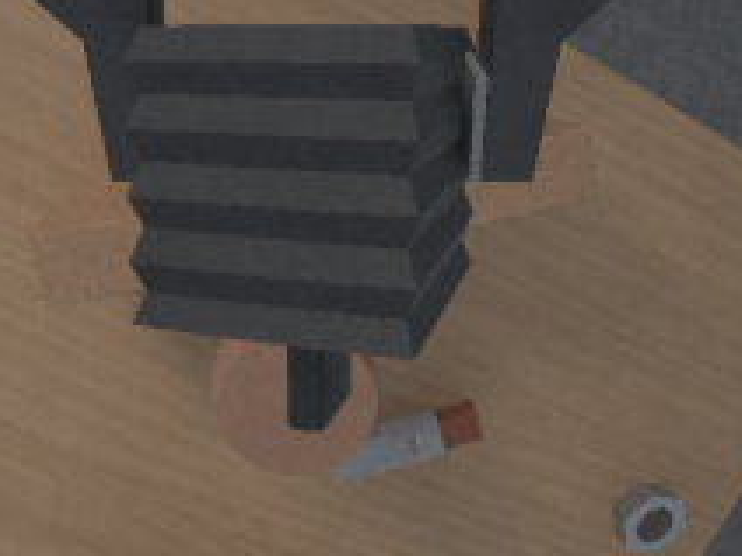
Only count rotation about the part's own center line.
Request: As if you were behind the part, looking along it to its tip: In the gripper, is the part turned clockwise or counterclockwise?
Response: clockwise
